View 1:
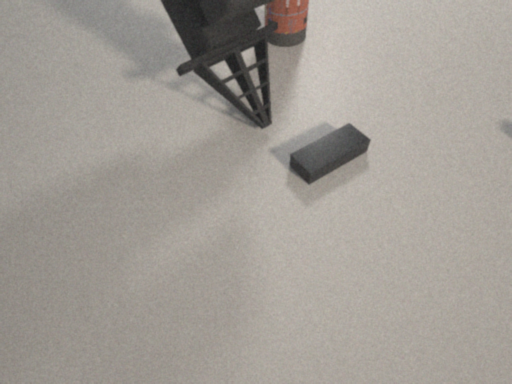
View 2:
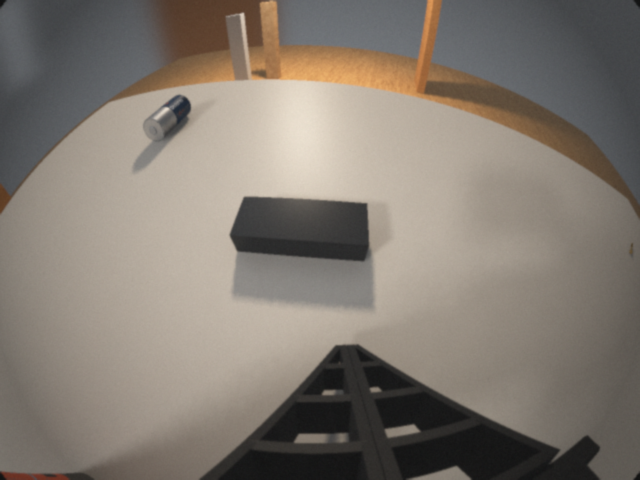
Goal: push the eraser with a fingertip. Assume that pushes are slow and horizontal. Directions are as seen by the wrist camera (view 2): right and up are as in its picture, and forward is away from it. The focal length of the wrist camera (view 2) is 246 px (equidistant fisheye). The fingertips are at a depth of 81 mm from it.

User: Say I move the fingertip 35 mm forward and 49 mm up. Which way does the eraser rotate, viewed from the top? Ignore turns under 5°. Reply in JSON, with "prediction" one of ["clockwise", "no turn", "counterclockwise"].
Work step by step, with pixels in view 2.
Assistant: The push goes from (346, 350) to (340, 220).
In view 2, it goes mostly up.
The center of mass is at (301, 227).
The push's line passes right of the center of mass.
Pushing up, right of the center of mass, turns it counterclockwise.
Answer: {"prediction": "counterclockwise"}

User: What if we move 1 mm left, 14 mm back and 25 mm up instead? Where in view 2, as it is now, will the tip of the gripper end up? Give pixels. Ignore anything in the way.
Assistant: (350, 292)
